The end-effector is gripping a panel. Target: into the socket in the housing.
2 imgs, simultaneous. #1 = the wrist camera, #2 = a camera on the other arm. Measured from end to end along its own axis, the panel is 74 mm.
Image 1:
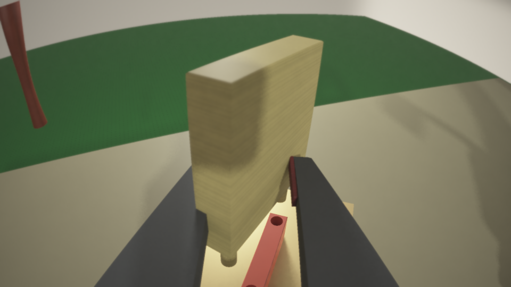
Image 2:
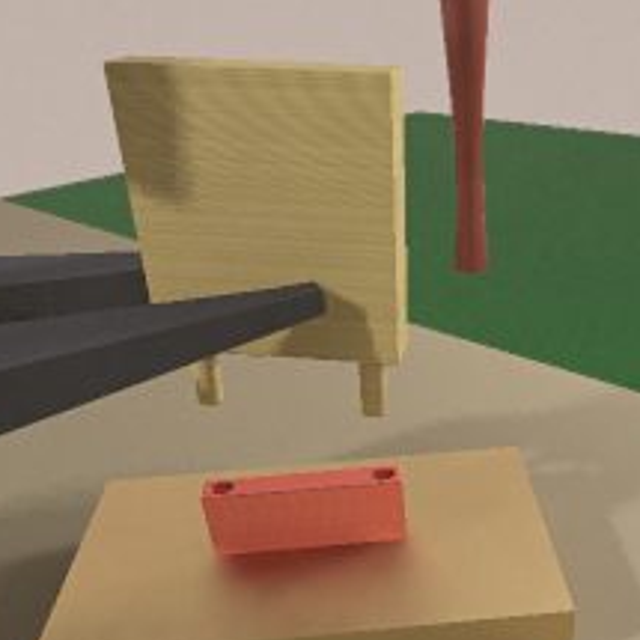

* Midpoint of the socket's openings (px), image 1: [265, 253]
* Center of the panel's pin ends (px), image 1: [256, 227]
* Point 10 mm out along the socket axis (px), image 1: [266, 241]
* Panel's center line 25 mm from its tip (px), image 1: [260, 183]
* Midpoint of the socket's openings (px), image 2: [302, 480]
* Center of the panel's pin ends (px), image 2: [291, 408]
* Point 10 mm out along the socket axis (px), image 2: [296, 446]
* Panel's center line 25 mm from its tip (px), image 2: [281, 308]
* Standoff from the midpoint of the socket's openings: 18.4 mm
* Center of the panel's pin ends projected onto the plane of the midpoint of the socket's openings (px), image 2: [302, 472]
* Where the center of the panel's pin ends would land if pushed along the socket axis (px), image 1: [255, 250]

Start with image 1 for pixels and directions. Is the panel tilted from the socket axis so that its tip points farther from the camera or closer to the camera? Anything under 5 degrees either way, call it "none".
none

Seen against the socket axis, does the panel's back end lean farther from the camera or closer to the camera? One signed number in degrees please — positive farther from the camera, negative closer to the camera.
3

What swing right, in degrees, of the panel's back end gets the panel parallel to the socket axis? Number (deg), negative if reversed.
-1

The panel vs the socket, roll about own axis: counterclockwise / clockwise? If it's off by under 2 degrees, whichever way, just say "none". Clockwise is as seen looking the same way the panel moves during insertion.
Clockwise

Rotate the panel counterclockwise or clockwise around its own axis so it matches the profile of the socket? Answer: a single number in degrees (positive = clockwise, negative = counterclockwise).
-13

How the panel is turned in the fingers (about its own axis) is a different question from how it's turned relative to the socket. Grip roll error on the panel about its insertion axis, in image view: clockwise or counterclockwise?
clockwise

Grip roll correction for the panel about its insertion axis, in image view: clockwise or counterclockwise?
counterclockwise

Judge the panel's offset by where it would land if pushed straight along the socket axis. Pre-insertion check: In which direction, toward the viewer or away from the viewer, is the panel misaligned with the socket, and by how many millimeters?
Away from the viewer, 0.9 mm

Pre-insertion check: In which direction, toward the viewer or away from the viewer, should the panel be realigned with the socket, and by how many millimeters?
Toward the viewer, 0.9 mm

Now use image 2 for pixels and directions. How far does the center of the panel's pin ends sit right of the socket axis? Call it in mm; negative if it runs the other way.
0.4

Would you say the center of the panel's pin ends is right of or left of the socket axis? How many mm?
0.4 mm right

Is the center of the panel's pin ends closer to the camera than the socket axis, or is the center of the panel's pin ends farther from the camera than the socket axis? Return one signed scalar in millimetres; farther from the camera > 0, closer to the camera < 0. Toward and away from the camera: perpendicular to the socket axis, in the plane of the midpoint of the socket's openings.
4.8

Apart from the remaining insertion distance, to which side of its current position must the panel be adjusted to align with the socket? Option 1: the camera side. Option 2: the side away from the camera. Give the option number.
1

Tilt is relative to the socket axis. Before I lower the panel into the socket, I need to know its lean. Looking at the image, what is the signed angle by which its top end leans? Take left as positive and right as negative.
-3°
